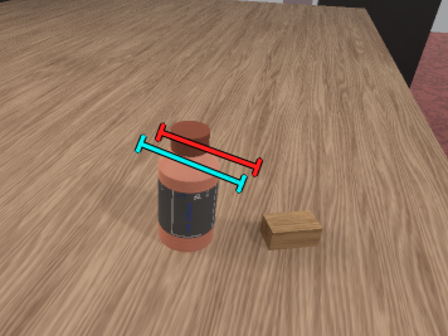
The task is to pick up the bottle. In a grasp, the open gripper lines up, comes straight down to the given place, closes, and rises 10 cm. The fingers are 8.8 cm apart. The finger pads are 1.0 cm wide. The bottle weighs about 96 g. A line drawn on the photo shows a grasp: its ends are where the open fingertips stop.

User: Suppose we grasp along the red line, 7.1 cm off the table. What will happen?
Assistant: It slips out as the fingers close.
